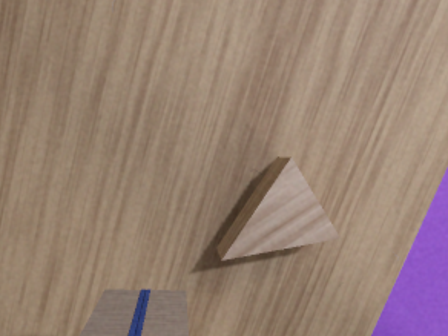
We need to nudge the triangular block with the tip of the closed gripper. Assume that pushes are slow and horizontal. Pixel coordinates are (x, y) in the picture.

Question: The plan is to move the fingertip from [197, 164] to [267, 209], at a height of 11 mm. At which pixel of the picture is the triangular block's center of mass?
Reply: [277, 215]

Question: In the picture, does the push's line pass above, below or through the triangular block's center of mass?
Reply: Through it

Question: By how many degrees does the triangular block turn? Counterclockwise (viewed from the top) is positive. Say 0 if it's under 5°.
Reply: 0
